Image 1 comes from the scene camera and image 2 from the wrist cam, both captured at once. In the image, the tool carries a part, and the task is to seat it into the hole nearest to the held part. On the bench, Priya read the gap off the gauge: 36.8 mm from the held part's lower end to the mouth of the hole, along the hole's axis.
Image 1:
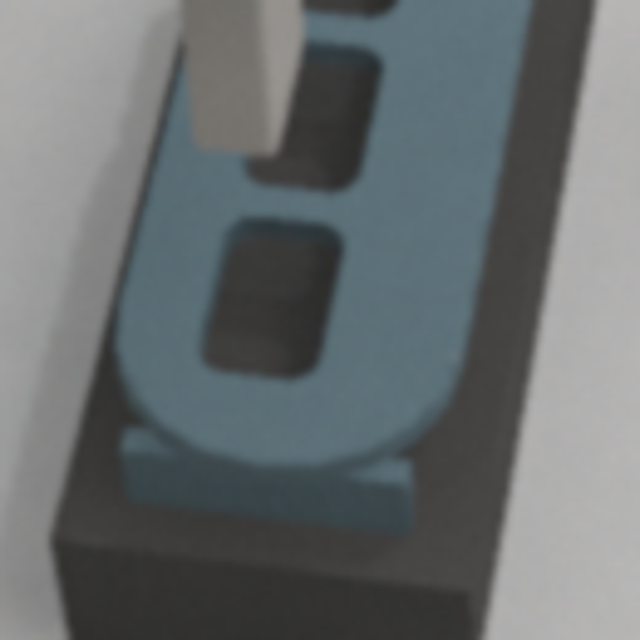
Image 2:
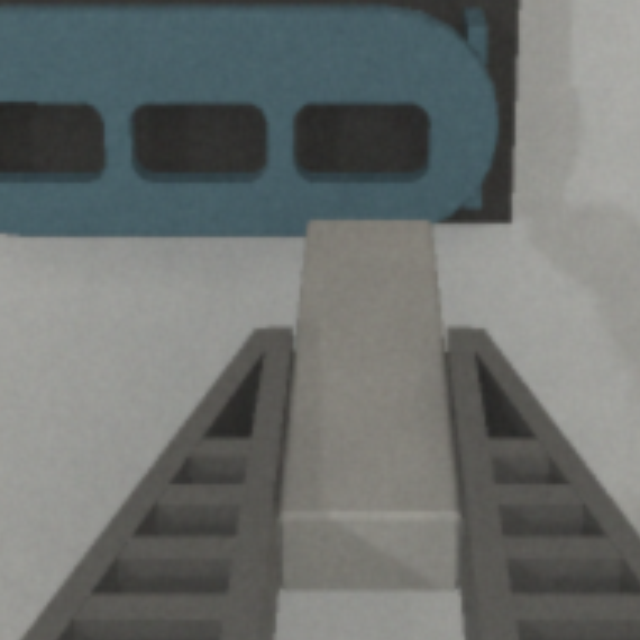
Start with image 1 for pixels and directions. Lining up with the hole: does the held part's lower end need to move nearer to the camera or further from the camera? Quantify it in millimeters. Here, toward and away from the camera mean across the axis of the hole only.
1.2 mm further
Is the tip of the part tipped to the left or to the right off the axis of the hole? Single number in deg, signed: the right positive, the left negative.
0
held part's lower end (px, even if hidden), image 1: (249, 92)
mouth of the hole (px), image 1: (271, 296)
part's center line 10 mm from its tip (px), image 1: (243, 29)
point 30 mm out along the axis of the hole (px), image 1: (255, 125)
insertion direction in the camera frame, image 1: [0.03, 0.61, 0.79]
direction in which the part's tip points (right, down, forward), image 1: [0.02, 0.61, 0.79]
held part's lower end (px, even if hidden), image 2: (369, 248)
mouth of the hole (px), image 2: (361, 143)
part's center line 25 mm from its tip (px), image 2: (369, 345)
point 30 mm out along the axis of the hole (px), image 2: (360, 225)
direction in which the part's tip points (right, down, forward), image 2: [0.00, -0.31, 0.95]
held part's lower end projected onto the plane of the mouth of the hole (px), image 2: (369, 143)
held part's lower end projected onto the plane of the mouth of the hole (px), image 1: (269, 305)
